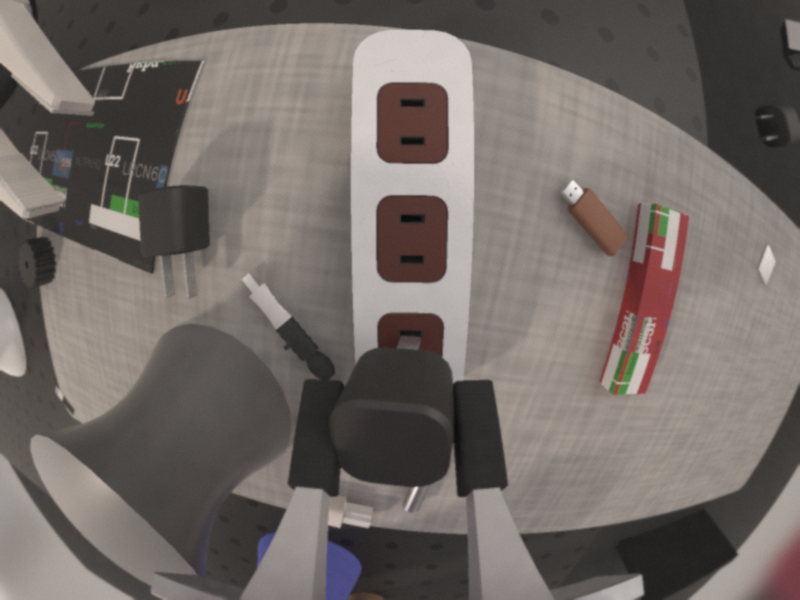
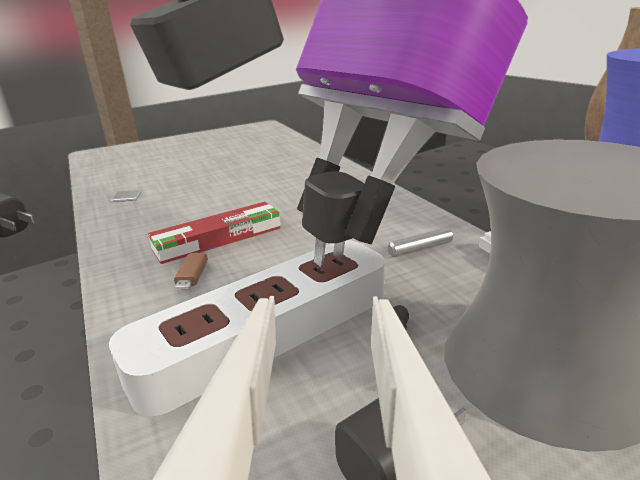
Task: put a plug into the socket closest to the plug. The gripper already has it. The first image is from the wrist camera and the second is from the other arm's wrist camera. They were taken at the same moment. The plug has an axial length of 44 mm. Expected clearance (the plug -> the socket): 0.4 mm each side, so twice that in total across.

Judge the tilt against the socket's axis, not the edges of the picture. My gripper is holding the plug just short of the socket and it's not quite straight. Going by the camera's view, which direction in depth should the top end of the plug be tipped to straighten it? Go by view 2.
Away from the camera
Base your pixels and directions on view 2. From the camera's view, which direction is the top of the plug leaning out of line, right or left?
Right
